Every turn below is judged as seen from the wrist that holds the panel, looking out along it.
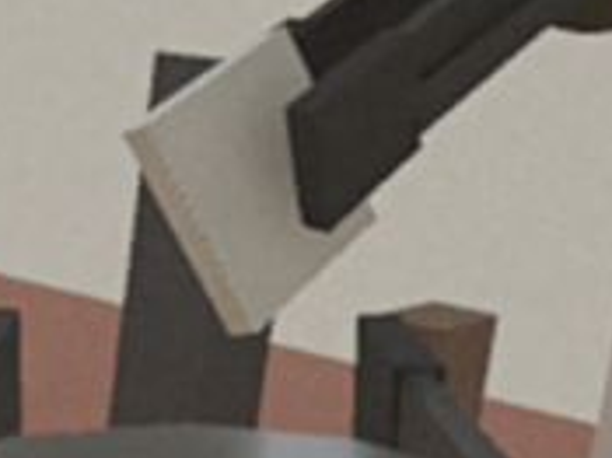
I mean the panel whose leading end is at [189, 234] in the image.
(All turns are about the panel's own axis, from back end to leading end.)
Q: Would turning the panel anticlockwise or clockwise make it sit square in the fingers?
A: anticlockwise
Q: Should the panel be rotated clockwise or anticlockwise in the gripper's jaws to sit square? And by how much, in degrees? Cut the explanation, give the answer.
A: 23° anticlockwise
